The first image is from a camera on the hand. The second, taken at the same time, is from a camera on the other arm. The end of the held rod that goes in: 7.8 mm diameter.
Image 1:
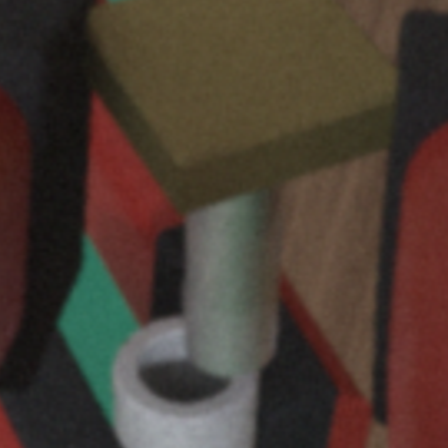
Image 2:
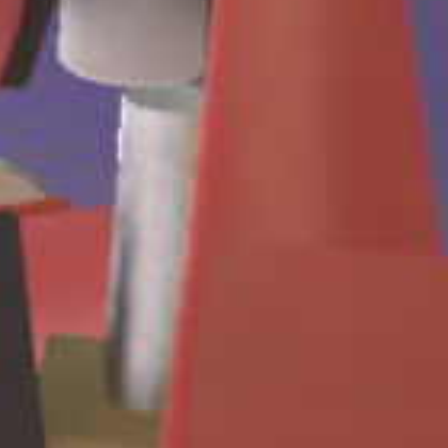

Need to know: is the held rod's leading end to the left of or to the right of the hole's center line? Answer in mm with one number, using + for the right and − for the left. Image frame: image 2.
3.2
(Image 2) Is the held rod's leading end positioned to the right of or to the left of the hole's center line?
right
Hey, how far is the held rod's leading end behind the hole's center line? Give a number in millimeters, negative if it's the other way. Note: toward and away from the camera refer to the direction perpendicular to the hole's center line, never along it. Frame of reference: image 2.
1.7
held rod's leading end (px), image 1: (229, 342)
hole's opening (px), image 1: (186, 365)
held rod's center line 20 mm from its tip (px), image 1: (237, 167)
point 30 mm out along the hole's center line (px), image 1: (192, 96)
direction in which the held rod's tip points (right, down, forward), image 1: [-0.07, 0.79, 0.61]
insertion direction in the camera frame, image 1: [-0.07, 0.79, 0.61]
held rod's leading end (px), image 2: (169, 97)
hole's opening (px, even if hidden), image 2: (133, 63)
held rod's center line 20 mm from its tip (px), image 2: (152, 320)
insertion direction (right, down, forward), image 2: [0.08, -0.98, -0.15]
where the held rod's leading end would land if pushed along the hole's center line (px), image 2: (172, 60)
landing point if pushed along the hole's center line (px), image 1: (228, 368)
